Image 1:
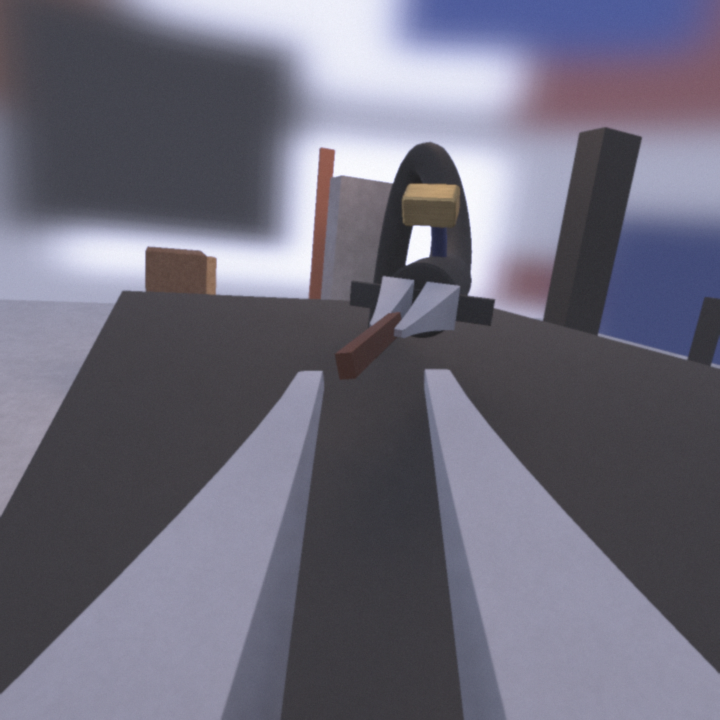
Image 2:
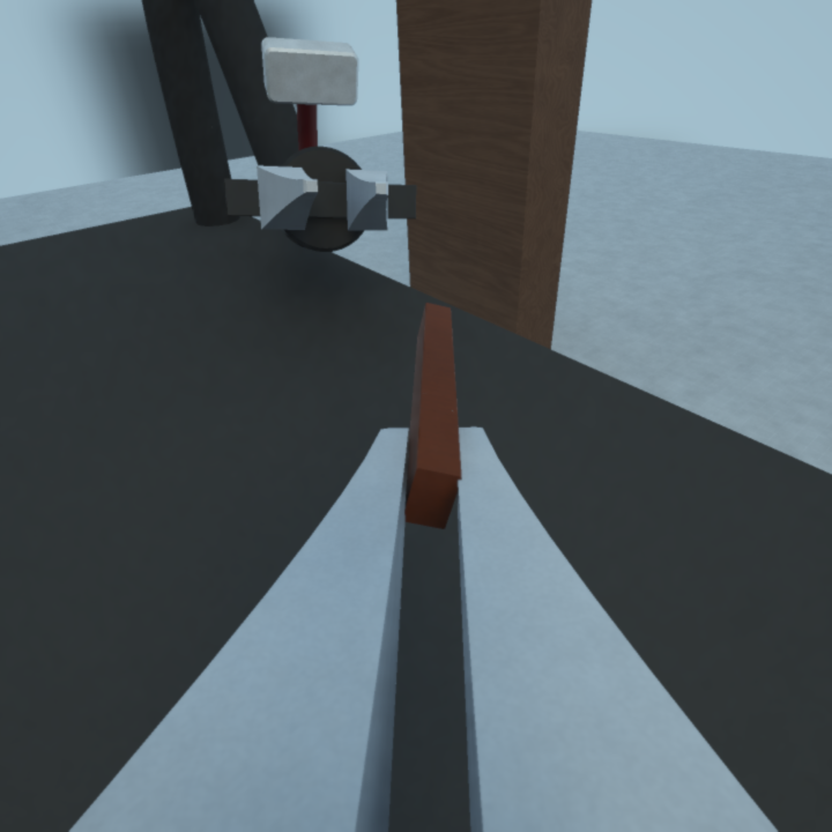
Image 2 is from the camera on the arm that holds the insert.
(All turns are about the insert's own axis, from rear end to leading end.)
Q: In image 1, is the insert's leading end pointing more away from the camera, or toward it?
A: Toward

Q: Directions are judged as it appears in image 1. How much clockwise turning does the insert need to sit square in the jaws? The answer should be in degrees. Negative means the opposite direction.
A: 15

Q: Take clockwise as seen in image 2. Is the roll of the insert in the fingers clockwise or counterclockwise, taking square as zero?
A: Clockwise

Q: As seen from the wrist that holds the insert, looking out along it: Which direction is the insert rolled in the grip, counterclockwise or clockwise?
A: Clockwise

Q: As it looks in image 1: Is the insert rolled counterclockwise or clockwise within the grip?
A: Counterclockwise
